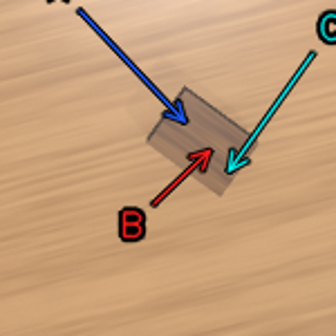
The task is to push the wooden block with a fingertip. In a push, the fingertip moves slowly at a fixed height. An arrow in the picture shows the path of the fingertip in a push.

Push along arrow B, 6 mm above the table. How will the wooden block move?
It slides, and turns counterclockwise by about 30° (seen from above).
